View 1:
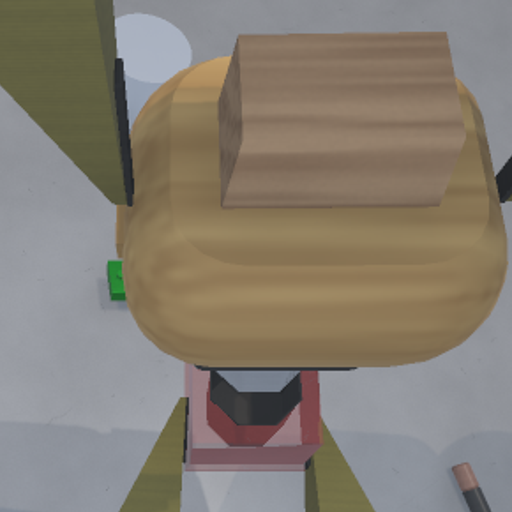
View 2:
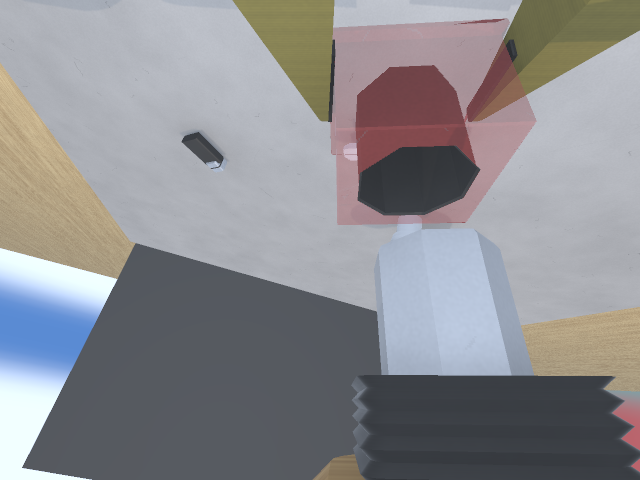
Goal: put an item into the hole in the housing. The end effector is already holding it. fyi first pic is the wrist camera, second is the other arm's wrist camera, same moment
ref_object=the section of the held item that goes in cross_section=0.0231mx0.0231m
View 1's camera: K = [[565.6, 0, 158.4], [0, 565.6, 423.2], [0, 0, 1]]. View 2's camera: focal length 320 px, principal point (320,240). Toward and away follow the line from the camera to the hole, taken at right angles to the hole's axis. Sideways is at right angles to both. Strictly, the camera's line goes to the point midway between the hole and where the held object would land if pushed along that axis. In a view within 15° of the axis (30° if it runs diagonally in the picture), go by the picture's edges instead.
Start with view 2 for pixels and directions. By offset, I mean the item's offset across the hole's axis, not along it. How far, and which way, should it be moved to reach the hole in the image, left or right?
1 mm left

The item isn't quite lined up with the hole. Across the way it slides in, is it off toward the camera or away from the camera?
away

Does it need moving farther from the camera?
No.

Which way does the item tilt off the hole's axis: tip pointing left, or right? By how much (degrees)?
0.0 degrees
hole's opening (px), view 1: (255,382)
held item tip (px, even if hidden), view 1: (256,350)
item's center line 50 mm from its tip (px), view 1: (299,225)
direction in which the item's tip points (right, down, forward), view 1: [0.02, 0.29, 0.96]
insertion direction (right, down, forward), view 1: [0.02, 0.29, 0.96]
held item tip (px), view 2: (431,254)
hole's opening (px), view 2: (414,186)
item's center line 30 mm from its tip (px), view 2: (458,418)
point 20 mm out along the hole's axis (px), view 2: (427,269)
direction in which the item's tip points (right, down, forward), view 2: [0.01, -0.89, 0.45]
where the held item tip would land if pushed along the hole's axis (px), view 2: (421,191)
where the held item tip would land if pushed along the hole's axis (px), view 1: (248,374)

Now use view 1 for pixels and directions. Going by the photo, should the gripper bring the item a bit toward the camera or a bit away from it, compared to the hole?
A bit toward the camera, 1 mm.

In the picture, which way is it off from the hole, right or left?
left

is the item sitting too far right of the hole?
no
